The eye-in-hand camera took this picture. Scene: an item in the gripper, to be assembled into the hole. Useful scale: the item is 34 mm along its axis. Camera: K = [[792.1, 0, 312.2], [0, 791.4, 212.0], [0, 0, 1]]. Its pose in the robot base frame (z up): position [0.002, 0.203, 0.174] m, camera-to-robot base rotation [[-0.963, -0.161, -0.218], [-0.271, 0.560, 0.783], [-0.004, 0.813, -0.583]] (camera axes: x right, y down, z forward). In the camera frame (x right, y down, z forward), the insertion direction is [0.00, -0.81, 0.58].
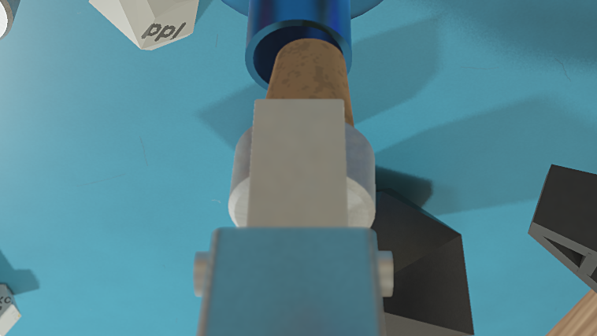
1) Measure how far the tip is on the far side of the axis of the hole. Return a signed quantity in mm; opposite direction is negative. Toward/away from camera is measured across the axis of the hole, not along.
-3

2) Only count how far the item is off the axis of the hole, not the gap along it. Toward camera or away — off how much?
3 mm toward the camera.

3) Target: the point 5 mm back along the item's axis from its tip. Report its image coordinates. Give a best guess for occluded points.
(309, 85)

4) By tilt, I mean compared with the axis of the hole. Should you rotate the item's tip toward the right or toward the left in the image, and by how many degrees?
Toward the left, 2.1°

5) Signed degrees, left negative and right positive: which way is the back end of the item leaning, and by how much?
-2.1°

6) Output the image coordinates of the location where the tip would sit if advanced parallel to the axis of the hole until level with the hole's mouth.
(310, 49)

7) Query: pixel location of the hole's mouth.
(298, 60)

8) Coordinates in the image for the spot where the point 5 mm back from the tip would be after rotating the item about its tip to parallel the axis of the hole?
(310, 85)

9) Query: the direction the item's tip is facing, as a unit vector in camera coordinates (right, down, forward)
[0.04, -0.81, 0.58]

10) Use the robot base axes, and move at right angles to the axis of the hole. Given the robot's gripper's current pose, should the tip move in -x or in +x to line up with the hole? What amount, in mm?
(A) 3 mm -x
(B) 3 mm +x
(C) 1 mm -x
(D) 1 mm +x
D

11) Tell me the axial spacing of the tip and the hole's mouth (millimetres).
4 mm

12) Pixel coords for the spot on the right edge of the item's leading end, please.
(345, 66)

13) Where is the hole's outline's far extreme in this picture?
(298, 92)

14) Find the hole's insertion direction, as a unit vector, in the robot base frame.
[0.00, 0.00, -1.00]

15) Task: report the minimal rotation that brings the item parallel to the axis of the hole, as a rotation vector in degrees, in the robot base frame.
[0, -2, 0]

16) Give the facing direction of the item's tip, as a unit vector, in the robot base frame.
[-0.04, -0.01, -1.00]

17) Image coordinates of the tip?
(310, 65)
